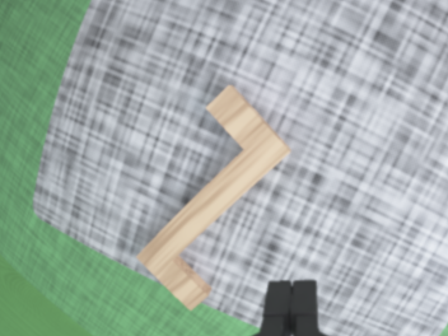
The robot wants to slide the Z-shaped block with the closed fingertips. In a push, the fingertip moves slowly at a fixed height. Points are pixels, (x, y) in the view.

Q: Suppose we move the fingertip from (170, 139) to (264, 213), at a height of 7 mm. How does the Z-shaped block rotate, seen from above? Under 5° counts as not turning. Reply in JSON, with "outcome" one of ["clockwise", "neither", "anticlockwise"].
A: {"outcome": "clockwise"}
